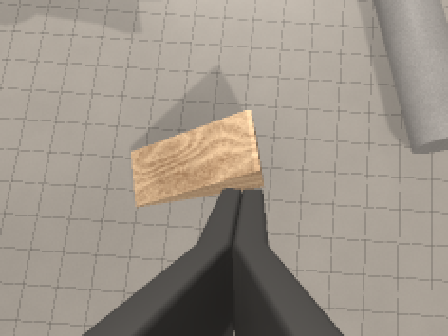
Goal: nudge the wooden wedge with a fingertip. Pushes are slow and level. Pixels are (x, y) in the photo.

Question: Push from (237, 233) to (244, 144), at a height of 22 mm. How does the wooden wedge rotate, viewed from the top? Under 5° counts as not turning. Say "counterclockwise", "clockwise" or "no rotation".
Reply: counterclockwise
